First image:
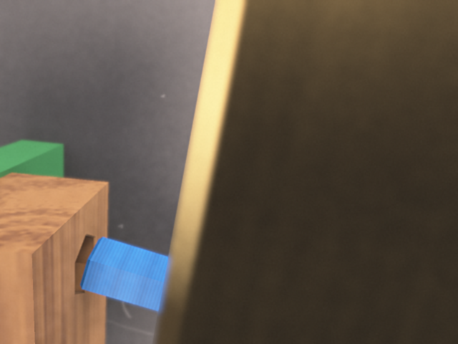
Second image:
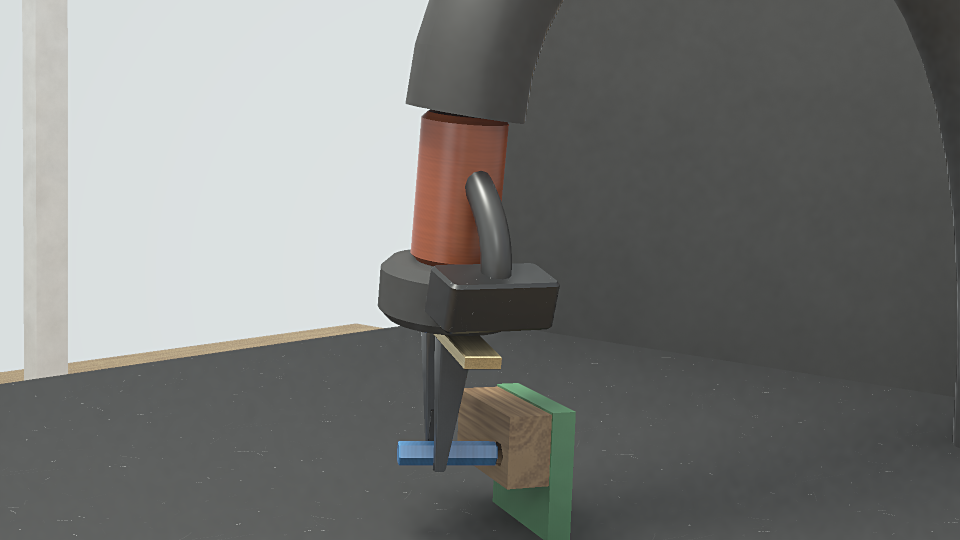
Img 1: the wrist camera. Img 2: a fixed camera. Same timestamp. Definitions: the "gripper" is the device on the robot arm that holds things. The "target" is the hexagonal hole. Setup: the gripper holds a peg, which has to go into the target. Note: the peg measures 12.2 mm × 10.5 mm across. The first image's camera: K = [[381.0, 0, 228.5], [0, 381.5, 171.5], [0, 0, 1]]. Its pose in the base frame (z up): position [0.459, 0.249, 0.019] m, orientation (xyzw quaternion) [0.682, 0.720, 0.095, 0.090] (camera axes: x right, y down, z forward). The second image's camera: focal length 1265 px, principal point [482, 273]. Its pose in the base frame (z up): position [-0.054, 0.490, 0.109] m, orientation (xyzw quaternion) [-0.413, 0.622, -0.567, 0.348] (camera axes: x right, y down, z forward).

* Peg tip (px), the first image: [91, 262]
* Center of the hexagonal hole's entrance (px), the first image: [85, 263]
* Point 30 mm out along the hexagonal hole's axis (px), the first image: [230, 277]
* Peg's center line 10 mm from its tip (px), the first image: [138, 277]
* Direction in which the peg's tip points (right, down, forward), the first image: [-0.95, -0.31, -0.07]
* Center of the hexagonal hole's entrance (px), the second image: [497, 453]
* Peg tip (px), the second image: [495, 453]
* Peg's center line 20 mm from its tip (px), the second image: [456, 453]
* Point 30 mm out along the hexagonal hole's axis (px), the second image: [441, 457]
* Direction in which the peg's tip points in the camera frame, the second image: [0.99, 0.03, 0.16]
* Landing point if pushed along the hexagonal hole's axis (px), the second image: [498, 453]
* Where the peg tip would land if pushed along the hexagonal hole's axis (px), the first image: [85, 262]
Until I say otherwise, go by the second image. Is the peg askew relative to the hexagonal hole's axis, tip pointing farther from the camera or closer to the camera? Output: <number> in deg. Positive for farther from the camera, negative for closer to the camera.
-12
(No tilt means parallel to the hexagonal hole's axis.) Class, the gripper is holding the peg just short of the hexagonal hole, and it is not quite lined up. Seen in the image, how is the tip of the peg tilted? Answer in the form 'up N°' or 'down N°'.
down 4°
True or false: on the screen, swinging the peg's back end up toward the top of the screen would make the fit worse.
True
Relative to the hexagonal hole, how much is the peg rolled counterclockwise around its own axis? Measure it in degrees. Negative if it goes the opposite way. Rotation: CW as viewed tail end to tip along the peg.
-6
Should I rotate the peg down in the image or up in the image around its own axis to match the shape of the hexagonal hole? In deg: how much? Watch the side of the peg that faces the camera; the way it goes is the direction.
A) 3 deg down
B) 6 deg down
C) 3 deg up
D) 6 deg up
D
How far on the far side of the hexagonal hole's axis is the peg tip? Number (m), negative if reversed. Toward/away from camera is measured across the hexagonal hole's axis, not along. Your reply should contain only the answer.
-0.0007
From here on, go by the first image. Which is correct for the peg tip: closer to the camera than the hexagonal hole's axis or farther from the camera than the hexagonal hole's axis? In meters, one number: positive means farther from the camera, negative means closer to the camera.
-0.0007
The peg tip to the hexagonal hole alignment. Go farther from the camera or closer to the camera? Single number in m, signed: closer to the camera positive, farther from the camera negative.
-0.0007
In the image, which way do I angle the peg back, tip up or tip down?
Tip down
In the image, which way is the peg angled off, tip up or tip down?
Tip up
